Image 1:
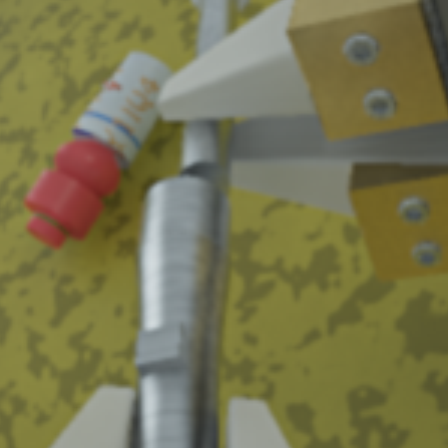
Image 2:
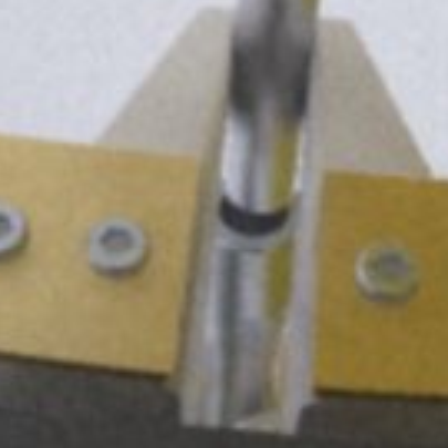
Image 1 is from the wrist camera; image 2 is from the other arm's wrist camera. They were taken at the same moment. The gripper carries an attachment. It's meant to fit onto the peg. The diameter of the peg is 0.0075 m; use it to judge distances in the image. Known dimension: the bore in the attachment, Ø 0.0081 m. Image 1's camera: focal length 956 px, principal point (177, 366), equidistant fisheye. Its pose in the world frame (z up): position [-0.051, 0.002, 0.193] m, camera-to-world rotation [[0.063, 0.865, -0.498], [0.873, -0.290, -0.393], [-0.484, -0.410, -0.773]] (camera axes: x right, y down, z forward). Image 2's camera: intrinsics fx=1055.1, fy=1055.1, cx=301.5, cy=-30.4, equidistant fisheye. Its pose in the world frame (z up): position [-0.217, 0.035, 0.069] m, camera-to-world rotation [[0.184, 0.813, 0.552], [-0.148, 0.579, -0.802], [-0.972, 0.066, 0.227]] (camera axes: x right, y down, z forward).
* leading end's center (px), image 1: (186, 212)
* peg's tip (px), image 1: (204, 183)
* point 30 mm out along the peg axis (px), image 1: (191, 331)
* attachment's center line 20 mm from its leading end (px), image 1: (181, 312)
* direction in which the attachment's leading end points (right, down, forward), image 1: [0.04, -0.72, 0.69]
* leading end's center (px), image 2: (254, 209)
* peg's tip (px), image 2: (260, 185)
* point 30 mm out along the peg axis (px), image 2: (245, 340)
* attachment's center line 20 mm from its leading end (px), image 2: (246, 315)
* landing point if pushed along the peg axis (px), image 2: (257, 170)
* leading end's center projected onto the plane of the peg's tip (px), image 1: (189, 184)
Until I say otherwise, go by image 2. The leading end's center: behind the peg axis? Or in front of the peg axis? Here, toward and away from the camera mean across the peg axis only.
behind
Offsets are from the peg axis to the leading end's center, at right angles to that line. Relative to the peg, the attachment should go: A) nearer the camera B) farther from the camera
A
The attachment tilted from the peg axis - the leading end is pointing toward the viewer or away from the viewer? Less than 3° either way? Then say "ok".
ok
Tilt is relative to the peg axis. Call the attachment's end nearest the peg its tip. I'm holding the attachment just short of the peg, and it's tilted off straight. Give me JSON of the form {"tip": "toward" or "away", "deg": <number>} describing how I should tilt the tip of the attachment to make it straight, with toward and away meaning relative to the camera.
{"tip": "toward", "deg": 2}
